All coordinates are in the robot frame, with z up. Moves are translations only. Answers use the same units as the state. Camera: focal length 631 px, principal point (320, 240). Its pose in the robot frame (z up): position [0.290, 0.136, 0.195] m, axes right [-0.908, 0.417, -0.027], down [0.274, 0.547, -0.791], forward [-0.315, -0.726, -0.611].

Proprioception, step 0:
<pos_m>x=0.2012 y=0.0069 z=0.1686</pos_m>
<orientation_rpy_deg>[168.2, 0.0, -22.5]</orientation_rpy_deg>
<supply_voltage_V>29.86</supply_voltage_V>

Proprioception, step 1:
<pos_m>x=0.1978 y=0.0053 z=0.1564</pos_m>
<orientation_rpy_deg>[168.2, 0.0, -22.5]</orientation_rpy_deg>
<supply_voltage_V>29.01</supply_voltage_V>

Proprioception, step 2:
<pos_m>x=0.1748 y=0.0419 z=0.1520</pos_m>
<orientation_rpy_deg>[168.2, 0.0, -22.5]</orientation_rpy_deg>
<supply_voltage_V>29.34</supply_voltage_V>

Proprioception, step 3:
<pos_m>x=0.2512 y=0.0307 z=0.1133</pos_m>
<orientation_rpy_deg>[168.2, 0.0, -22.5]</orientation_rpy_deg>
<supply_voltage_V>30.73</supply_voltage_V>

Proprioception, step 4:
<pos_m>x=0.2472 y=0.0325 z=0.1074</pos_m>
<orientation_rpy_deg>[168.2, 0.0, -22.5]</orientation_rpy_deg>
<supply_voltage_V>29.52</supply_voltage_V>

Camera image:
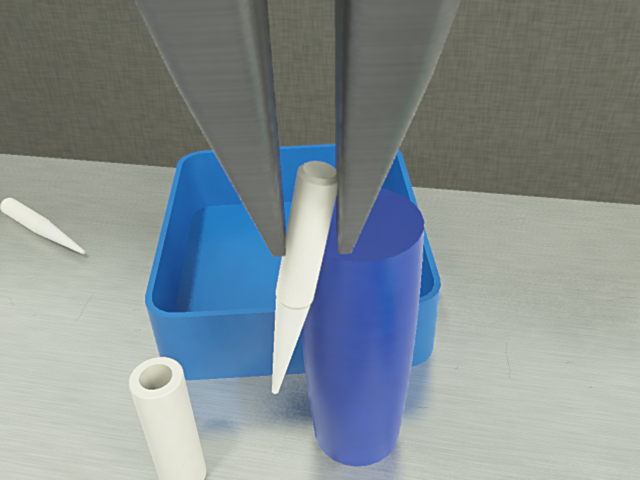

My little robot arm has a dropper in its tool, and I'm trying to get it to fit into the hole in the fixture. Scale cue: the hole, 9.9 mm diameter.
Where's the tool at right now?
x=0.2472 y=0.0325 z=0.1074
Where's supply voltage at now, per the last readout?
29.52 V
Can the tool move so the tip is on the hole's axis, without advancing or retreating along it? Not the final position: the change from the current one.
x=0.0276 y=-0.0274 z=0.0000
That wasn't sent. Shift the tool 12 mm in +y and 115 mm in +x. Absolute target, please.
x=0.3622 y=0.0445 z=0.1074
